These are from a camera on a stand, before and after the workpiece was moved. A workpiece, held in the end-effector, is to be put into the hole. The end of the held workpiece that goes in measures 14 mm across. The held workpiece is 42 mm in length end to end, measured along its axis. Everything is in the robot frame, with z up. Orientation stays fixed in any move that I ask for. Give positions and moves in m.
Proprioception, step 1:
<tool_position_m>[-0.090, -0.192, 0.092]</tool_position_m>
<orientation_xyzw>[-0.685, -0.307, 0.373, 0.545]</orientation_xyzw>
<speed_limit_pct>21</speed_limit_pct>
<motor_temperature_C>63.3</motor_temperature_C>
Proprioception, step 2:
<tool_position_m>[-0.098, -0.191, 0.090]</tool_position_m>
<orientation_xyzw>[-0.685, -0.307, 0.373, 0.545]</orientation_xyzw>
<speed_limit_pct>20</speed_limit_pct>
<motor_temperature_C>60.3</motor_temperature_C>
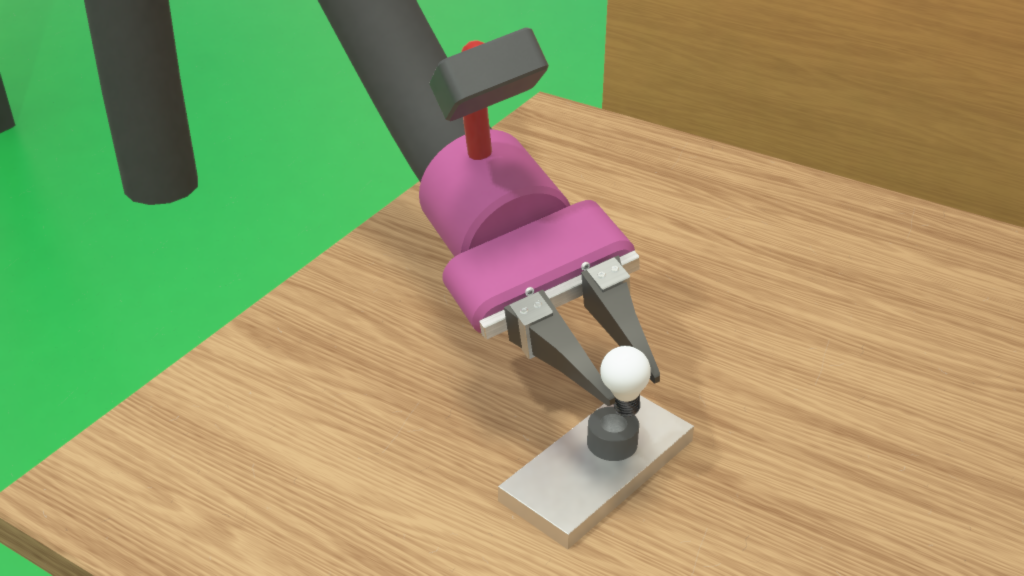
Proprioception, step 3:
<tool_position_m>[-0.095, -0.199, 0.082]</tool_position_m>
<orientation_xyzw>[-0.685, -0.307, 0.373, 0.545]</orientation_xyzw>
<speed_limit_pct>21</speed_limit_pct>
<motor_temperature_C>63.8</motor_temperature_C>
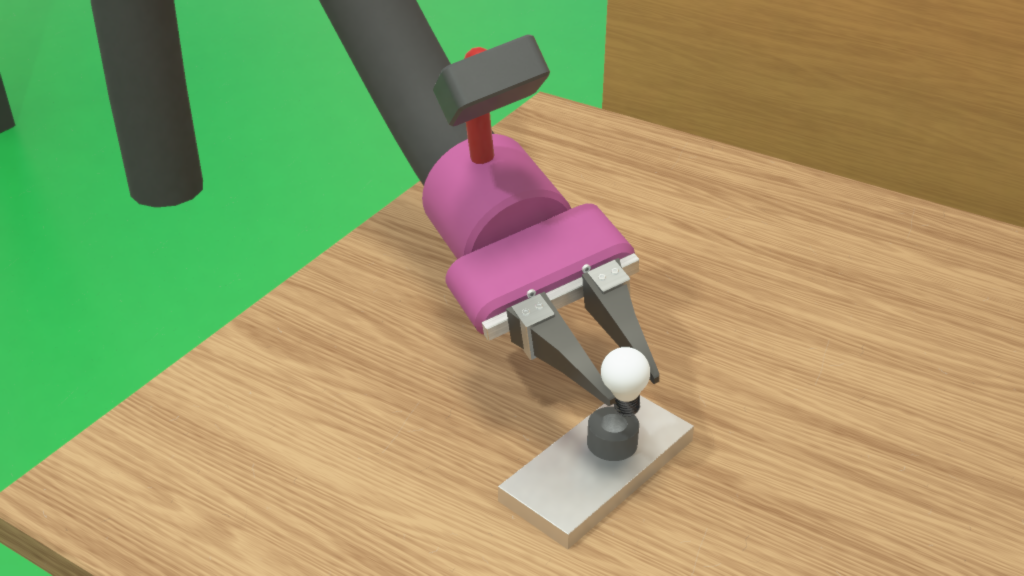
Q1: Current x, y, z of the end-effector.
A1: [-0.095, -0.199, 0.082]
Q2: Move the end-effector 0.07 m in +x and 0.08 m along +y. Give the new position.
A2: [-0.025, -0.119, 0.082]
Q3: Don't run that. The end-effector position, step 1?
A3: [-0.090, -0.192, 0.092]
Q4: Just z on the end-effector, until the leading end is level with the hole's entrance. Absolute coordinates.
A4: [-0.095, -0.199, 0.059]
